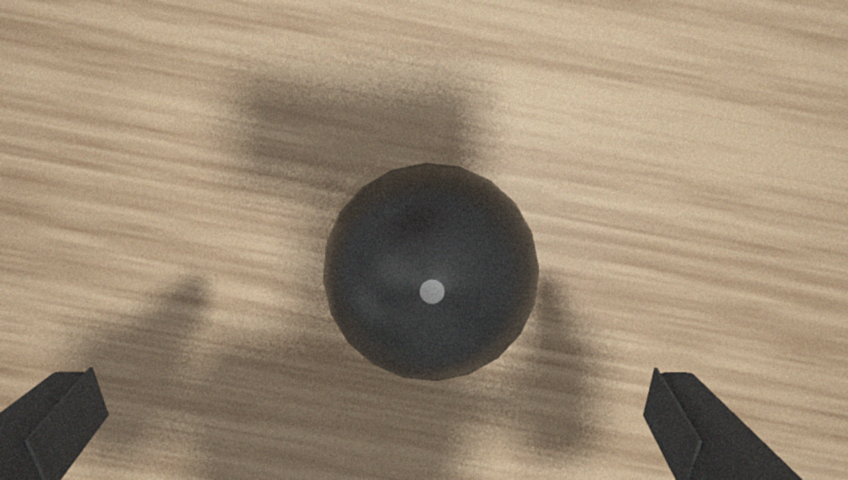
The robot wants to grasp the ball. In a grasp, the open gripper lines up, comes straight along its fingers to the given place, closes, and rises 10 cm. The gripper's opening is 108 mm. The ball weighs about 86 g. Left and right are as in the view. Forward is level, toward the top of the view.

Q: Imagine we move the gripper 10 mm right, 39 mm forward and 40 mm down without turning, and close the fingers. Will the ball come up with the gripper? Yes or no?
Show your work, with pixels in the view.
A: Open fingertips: [220, 190] and [626, 190]
Their height above the table: 52 mm
Way in: clear.
The fingers overlap it by 13 mm from their tips.
They meet a corner or a slope.
That's too steep for friction to hold.
Answer: No
